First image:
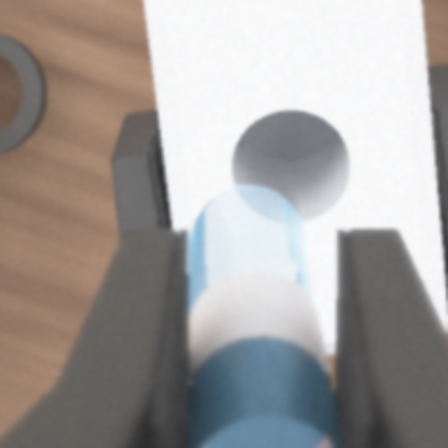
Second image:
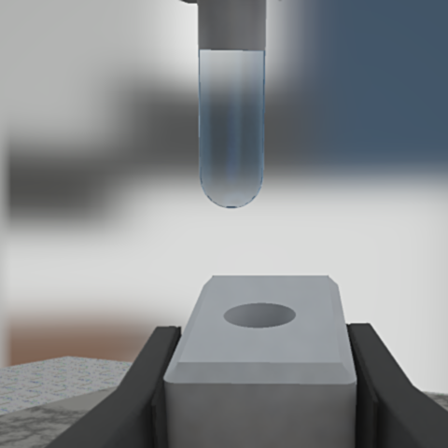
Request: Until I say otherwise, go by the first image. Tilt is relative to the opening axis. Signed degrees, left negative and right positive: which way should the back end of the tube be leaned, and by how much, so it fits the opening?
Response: -2°

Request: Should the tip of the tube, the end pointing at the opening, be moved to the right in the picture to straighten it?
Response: Yes

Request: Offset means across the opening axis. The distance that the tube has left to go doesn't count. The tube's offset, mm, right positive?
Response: -4.5 mm

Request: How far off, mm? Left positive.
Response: 4.5 mm
